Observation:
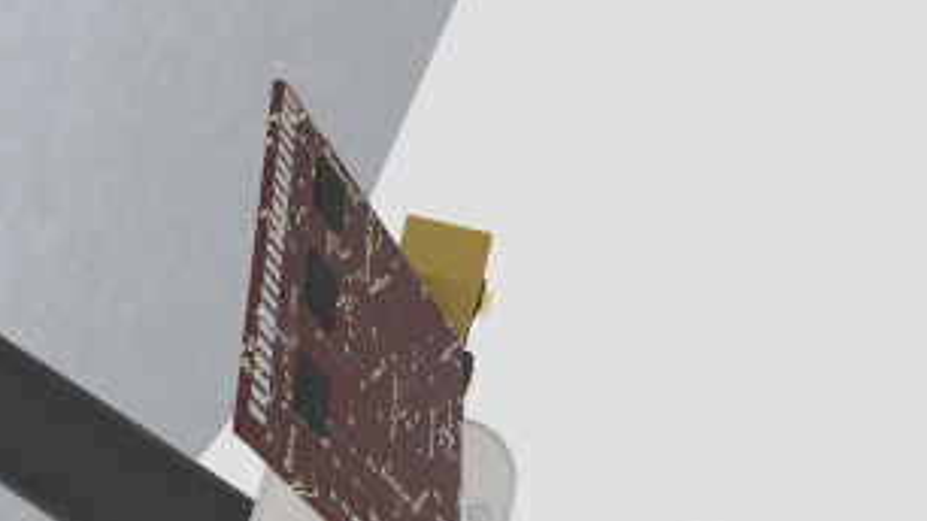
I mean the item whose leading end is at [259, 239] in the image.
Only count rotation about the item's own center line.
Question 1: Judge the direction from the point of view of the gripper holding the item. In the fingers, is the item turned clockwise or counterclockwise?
Clockwise
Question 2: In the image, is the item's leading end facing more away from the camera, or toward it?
Toward
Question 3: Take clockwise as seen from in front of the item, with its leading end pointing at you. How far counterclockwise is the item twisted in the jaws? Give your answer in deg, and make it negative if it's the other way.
13
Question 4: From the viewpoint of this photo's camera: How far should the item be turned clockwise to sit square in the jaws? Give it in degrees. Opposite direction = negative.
13
